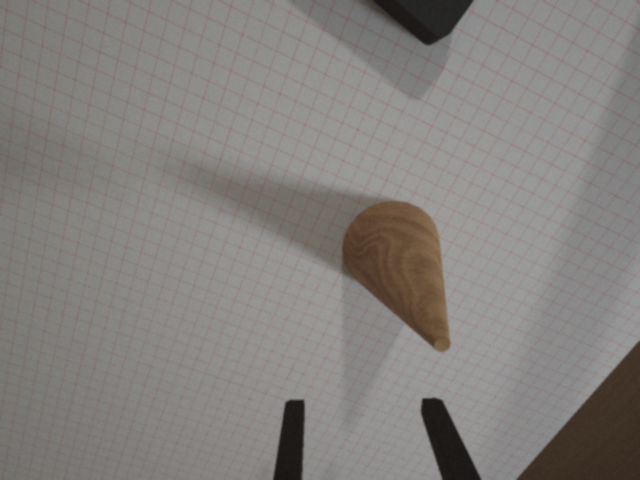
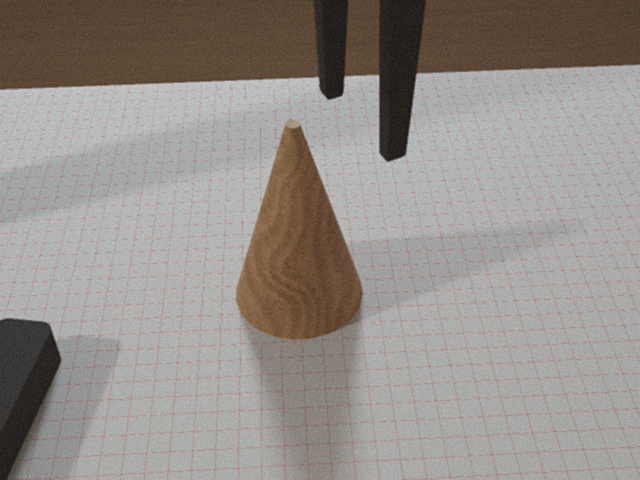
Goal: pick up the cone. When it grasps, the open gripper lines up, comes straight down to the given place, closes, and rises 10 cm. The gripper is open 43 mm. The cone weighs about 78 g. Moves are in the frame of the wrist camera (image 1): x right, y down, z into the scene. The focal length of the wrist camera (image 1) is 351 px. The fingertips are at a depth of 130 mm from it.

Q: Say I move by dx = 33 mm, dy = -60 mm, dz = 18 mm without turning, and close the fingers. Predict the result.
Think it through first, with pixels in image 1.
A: Open fingertips: (386, 244) and (488, 243)
Their height above the table: 82 mm
Way in: clear.
Between the pads: nothing. They close 20 mm to the side of it.
Answer: The fingers miss it, and close on air.
